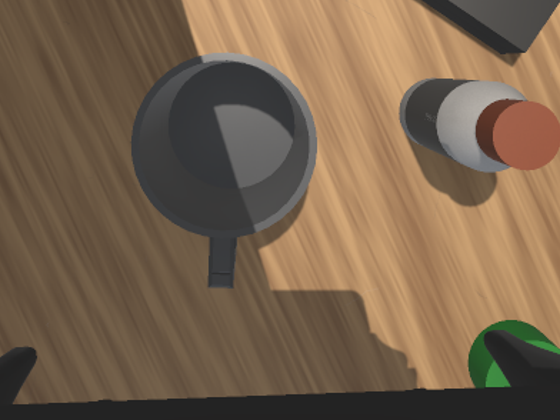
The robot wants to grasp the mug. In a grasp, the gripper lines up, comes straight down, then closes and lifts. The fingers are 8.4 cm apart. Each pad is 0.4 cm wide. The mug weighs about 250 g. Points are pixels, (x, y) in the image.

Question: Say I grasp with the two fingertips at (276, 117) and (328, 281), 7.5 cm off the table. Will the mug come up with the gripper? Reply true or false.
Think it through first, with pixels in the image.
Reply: Way in: clear.
The fingers overlap it by 2.4 cm from their tips.
Width at the pads: 0.6 cm
Once gripped, the pads press on it head-on.
Weight: about 250 g
Center of mass: (228, 143), 3.7 cm horizontally from the middle of where it's gripped
The pads can hold that.
Answer: true
